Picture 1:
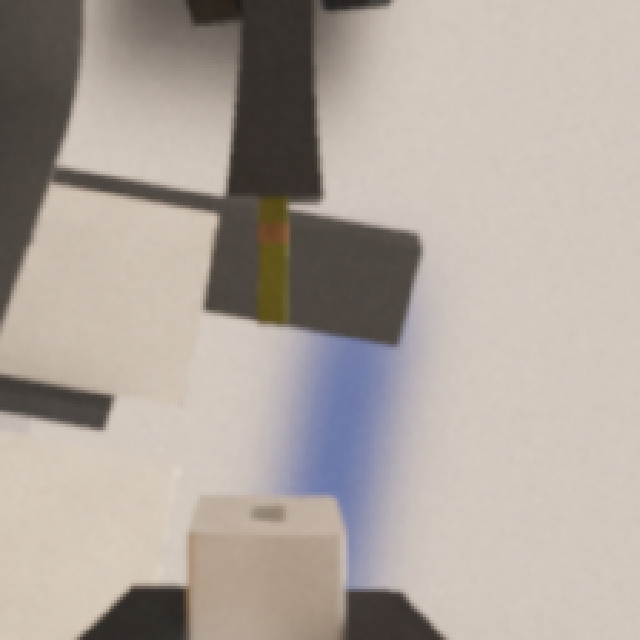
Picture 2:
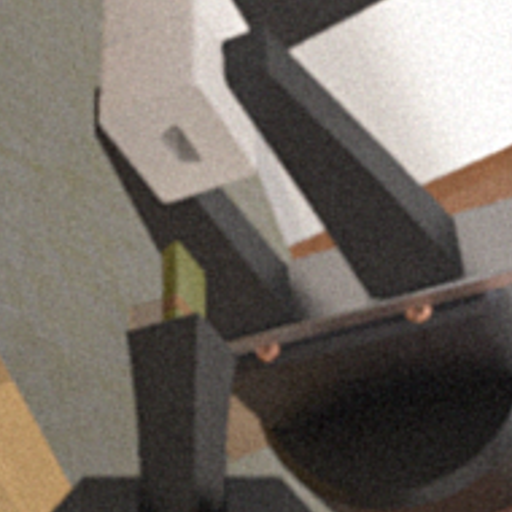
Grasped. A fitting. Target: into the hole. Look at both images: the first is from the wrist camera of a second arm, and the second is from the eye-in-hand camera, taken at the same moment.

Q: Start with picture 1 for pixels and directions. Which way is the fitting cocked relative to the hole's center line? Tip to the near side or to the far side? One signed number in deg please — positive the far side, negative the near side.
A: 0.0
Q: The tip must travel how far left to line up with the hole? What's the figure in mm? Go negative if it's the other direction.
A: 0.2
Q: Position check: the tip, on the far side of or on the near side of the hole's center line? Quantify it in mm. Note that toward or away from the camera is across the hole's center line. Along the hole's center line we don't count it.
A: 0.0 mm
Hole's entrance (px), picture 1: (267, 513)
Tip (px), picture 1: (271, 325)
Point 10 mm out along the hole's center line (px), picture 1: (268, 429)
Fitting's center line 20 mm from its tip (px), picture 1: (274, 152)
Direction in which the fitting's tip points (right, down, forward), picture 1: [-0.02, 1.00, 0.07]
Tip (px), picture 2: (181, 259)
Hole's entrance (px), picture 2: (179, 146)
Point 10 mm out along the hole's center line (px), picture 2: (179, 195)
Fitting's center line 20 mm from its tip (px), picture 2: (181, 377)
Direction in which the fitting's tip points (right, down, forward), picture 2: [0.00, -0.81, 0.58]
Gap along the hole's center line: 22.3 mm
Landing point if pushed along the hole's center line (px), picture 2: (180, 146)
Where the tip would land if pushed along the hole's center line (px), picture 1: (268, 513)
